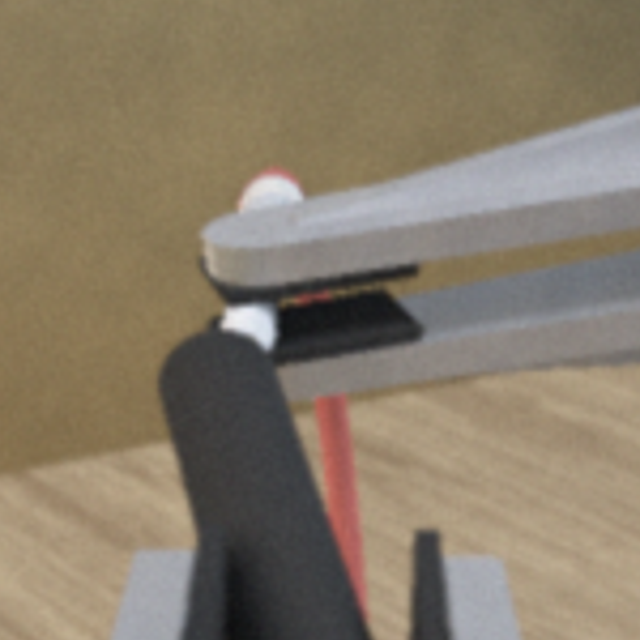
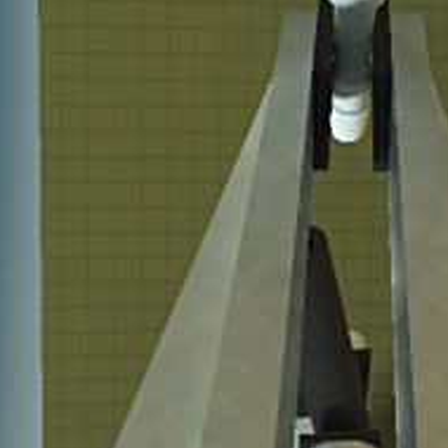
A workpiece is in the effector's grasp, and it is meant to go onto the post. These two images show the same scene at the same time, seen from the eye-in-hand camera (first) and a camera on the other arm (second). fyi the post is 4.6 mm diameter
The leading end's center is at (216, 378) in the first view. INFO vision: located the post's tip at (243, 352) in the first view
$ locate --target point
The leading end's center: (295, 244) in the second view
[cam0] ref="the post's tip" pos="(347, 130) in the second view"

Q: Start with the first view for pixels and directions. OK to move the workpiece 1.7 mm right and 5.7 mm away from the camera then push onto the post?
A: Not yet. Tilt the workpiece's tail end 16° left and 8° towards the camera, pivoting on its leading end. Then make that move, and slide it straight on.

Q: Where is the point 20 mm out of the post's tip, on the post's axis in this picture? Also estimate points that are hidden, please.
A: (226, 440)

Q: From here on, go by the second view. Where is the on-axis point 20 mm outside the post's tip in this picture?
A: (341, 232)

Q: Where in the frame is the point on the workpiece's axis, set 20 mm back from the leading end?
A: (322, 350)

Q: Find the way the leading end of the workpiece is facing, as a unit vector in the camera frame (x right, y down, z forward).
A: [-0.17, -0.83, -0.53]

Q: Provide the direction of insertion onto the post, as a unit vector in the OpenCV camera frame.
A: [0.05, -0.70, -0.71]

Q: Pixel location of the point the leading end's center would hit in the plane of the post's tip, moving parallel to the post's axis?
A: (296, 128)

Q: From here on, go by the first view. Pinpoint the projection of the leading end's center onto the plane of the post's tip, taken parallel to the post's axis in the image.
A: (237, 283)

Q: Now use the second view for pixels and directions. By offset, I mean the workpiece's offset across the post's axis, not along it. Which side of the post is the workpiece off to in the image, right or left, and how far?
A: Left, 6.0 mm

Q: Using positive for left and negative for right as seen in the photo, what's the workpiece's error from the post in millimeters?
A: +6.0 mm

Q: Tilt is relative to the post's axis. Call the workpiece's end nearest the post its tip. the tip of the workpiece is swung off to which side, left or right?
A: left
